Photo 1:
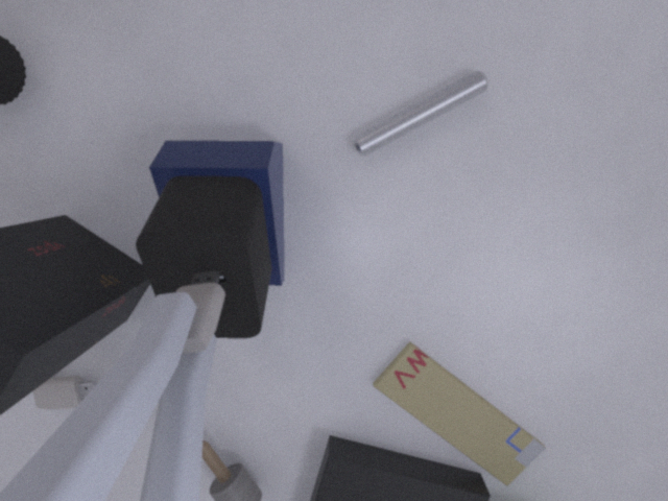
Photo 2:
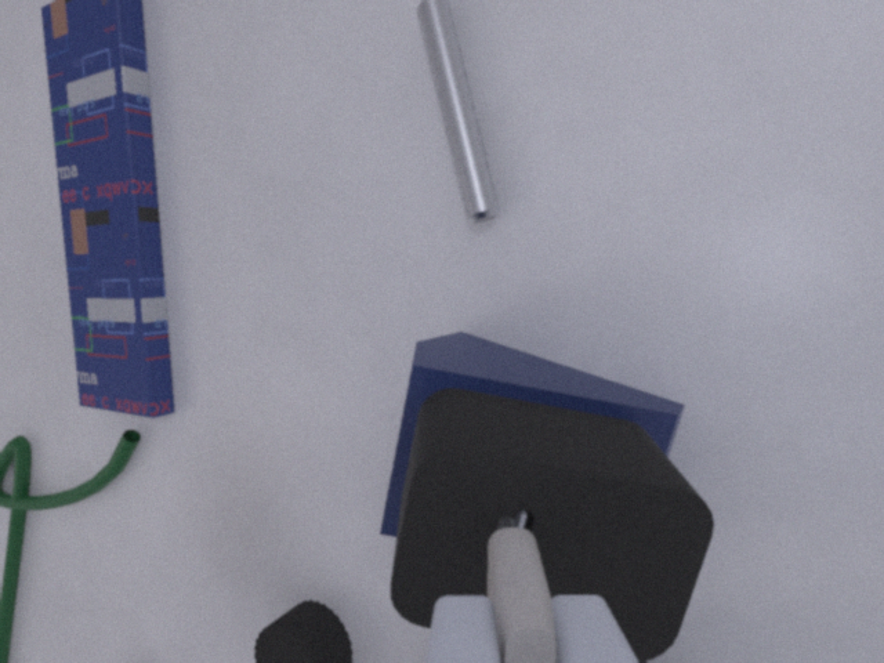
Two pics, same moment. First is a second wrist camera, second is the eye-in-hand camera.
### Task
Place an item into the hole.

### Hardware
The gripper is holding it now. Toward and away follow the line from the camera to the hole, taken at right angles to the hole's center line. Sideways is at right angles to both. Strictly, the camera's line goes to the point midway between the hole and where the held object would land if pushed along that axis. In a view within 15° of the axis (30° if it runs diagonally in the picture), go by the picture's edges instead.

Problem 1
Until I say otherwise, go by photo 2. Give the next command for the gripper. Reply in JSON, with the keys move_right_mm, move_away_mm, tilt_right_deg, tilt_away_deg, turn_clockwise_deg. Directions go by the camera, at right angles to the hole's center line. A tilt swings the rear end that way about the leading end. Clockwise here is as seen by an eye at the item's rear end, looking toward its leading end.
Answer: {"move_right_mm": 2.3, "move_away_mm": -0.1, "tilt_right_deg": 0, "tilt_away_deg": 0, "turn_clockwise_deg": 12}
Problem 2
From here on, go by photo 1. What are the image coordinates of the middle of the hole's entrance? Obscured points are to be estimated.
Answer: (211, 279)
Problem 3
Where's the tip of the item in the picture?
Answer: (207, 274)
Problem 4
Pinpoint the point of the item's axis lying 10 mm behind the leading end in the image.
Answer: (198, 299)
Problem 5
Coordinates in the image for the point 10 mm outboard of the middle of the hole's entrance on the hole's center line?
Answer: (203, 304)
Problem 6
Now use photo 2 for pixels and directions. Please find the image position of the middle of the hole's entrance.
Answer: (520, 536)
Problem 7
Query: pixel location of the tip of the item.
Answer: (505, 539)
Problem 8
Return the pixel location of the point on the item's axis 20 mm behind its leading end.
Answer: (523, 635)
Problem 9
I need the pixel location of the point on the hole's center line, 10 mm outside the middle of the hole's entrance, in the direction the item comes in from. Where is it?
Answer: (529, 577)
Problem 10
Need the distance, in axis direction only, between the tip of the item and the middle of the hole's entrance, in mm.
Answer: 0.1 mm
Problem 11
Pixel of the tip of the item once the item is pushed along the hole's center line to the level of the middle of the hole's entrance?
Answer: (505, 539)
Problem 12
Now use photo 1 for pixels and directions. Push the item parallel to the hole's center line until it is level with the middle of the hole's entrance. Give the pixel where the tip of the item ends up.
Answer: (207, 274)
